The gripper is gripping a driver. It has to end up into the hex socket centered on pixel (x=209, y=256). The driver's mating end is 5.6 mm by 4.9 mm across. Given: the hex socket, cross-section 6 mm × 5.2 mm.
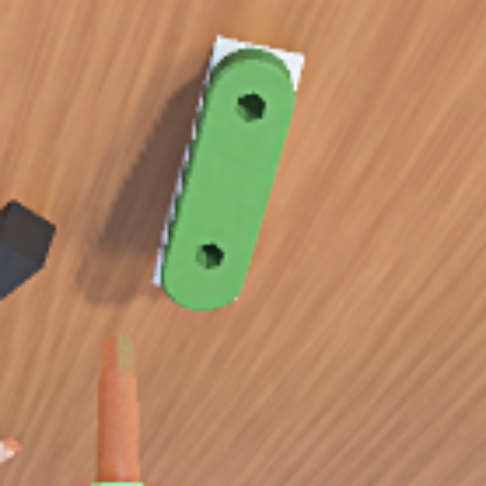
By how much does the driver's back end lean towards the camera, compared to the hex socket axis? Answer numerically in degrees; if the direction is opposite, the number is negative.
-1
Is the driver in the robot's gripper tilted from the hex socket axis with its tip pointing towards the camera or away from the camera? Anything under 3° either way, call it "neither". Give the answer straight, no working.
neither
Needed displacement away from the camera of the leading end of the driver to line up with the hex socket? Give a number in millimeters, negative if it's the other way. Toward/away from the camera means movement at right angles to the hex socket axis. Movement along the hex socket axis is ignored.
1
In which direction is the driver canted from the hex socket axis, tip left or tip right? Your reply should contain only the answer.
Left
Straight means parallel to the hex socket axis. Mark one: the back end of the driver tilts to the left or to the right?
right
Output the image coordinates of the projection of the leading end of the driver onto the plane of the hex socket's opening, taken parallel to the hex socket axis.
(140, 242)
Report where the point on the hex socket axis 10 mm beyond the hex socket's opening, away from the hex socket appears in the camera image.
(207, 279)
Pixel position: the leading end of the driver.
(117, 348)
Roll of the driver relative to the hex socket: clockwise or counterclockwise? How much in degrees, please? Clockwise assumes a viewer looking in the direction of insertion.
Can't tell exactly from this view: somewhere between 1° clockwise and 31° counterclockwise. A closer look or another angle would help.
